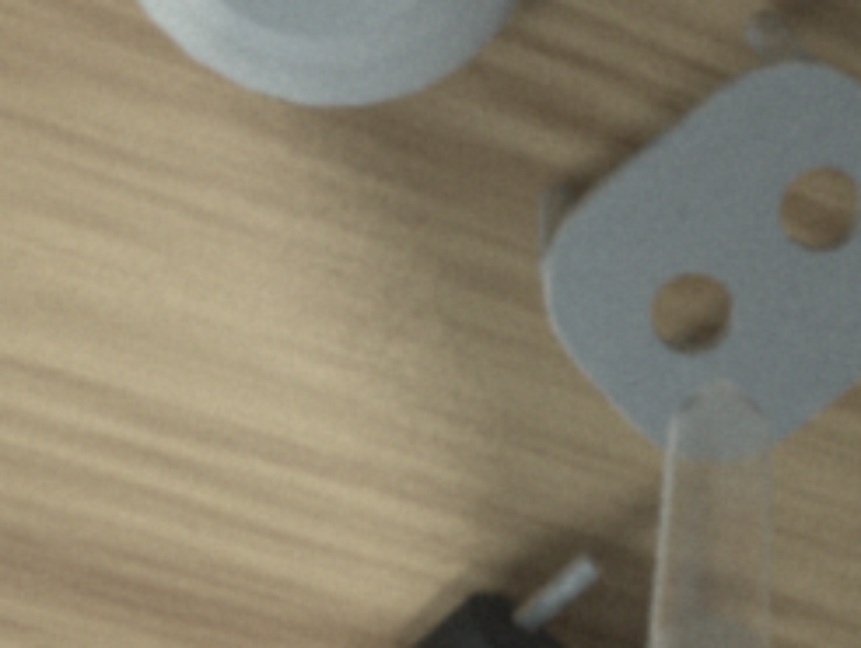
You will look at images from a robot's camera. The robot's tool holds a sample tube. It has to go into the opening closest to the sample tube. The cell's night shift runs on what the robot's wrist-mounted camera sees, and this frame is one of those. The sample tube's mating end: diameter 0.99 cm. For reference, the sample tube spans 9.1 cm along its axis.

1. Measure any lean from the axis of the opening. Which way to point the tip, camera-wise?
Away from the camera.
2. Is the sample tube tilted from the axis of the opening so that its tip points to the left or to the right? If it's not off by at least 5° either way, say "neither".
right
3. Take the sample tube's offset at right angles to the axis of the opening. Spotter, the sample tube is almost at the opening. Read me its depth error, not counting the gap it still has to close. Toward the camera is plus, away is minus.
+3 mm
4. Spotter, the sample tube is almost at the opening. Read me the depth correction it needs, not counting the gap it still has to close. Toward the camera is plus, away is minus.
-3 mm
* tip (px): (721, 389)
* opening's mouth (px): (692, 314)
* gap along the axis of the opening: 36 mm
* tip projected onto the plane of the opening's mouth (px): (691, 290)
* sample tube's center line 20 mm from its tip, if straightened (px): (743, 462)
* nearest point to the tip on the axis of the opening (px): (723, 416)
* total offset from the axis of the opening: 3 mm
